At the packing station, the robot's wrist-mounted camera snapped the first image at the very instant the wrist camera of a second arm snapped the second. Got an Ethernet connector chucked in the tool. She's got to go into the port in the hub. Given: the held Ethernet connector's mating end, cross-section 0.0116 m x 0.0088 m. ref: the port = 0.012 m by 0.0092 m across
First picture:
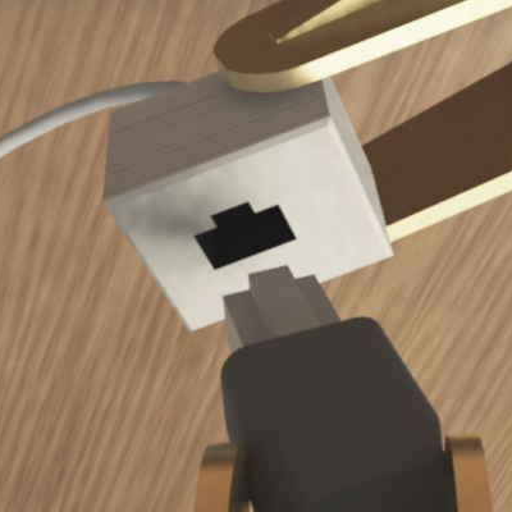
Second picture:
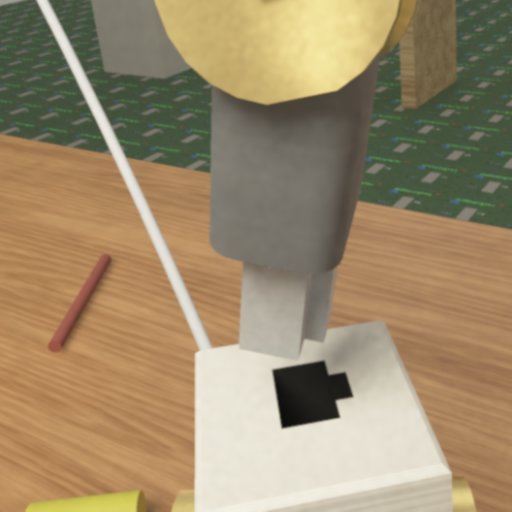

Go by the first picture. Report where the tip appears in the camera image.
(270, 306)
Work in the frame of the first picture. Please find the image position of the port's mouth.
(246, 237)
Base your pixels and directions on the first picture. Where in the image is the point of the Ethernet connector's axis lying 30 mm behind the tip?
(347, 467)
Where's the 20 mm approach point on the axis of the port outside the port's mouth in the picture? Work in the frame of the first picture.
(256, 353)
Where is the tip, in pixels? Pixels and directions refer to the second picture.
(280, 319)
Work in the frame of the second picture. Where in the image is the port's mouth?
(304, 392)
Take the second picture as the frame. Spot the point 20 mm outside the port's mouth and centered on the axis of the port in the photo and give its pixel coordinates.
(287, 245)
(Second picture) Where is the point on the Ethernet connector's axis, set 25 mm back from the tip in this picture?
(297, 132)
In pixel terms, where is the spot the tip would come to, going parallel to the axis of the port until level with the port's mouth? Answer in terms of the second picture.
(290, 404)
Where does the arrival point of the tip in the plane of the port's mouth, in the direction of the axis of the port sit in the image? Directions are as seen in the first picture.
(263, 242)
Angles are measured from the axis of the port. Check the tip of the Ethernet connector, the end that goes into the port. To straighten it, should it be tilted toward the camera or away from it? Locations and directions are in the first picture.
Toward the camera
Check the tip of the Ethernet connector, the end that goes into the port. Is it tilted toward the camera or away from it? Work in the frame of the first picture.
Away from it
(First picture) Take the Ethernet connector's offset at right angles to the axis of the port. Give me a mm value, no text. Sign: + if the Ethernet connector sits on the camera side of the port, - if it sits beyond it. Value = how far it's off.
-1.2
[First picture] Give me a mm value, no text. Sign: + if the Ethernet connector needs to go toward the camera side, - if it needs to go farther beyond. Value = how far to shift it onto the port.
1.2
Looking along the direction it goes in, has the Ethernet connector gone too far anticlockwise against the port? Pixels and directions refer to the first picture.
No
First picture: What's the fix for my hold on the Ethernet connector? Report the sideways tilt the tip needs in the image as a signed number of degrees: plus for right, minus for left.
11°
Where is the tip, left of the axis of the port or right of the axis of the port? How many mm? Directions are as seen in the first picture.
Right, 2.2 mm
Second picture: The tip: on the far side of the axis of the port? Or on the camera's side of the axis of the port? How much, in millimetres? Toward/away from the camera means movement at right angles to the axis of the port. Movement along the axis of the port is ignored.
Camera's side, 1.9 mm
